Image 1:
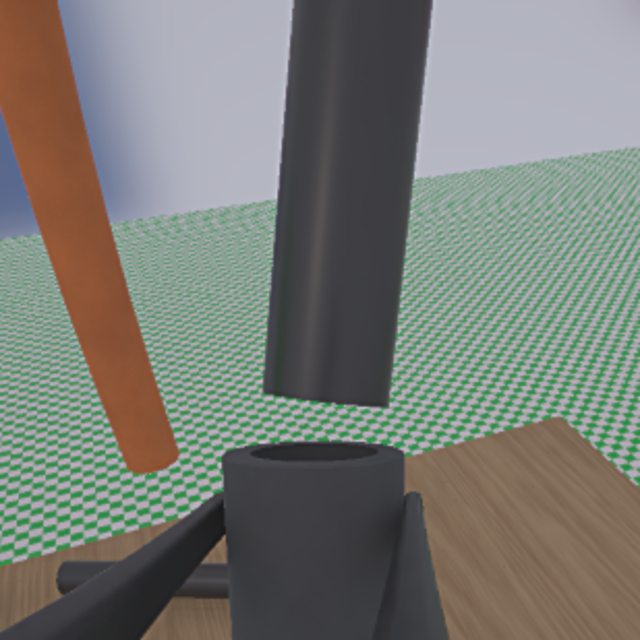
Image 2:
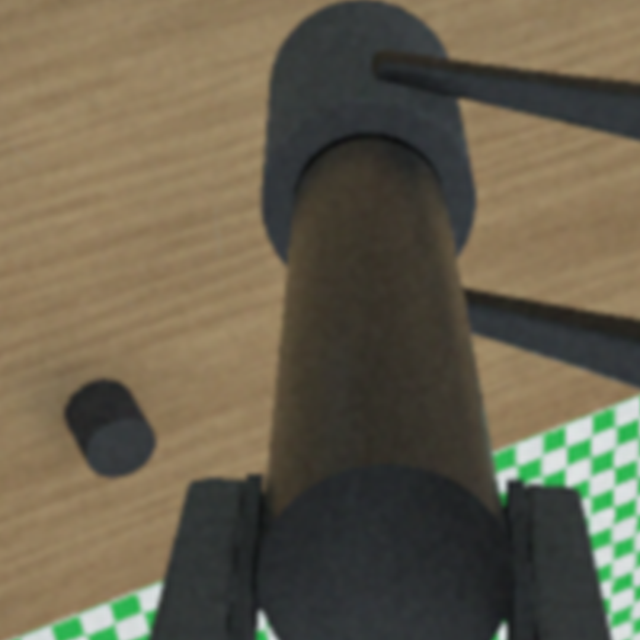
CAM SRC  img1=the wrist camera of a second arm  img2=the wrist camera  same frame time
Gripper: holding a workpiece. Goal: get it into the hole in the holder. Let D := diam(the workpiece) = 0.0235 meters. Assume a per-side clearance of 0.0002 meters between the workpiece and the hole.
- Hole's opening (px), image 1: [315, 451]
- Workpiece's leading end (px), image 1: [326, 399]
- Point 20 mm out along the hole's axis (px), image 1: [312, 343]
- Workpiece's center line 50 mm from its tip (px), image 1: [353, 115]
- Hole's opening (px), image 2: [368, 205]
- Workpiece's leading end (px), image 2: [370, 216]
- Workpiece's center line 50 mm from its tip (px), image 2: [375, 328]
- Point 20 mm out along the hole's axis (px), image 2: [371, 259]
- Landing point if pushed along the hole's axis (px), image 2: [368, 191]
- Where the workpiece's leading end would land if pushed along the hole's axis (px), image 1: [327, 451]

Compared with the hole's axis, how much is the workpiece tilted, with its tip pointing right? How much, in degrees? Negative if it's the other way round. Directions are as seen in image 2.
0

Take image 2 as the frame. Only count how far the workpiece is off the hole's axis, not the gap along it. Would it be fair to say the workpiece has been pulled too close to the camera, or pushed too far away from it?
pulled

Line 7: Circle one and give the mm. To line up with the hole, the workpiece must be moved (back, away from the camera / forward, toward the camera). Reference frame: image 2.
Back, away from the camera, 2 mm

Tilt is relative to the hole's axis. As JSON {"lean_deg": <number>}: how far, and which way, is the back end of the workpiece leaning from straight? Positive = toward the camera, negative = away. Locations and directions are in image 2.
{"lean_deg": 7}

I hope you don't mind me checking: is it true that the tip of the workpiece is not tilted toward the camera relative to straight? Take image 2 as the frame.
Yes
